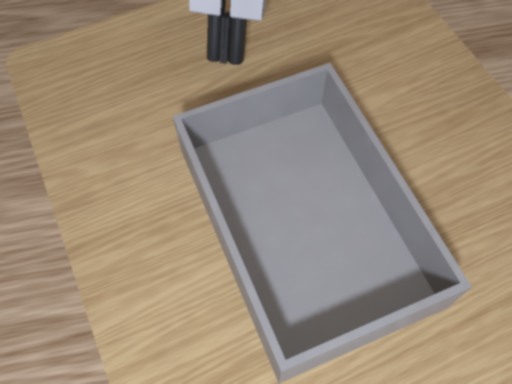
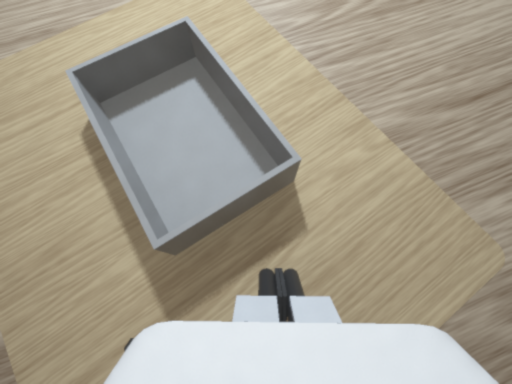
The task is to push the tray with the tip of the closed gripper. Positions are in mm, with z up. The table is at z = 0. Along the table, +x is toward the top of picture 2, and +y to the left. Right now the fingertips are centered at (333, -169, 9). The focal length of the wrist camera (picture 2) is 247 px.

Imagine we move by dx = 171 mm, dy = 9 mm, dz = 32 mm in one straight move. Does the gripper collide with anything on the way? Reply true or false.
true

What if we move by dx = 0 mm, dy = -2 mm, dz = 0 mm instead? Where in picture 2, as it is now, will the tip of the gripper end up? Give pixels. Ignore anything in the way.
(281, 279)
